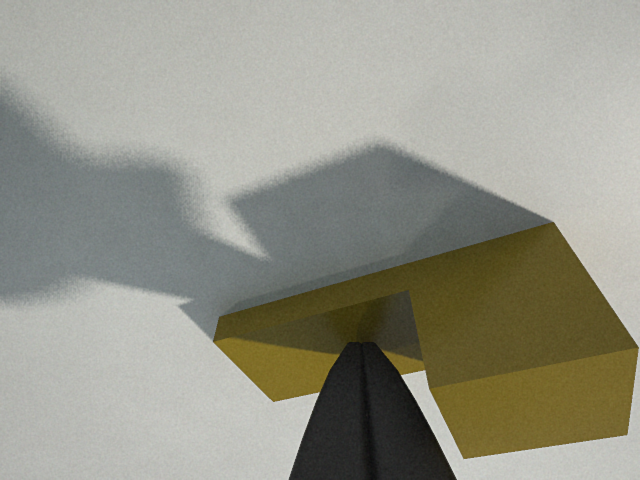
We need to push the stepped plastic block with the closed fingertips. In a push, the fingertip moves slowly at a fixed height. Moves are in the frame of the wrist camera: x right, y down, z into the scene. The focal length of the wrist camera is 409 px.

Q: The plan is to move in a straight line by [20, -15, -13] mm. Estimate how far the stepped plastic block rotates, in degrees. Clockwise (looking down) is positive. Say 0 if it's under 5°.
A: 14

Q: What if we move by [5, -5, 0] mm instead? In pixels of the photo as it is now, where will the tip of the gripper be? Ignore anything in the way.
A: [375, 337]

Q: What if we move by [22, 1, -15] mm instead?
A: [443, 372]
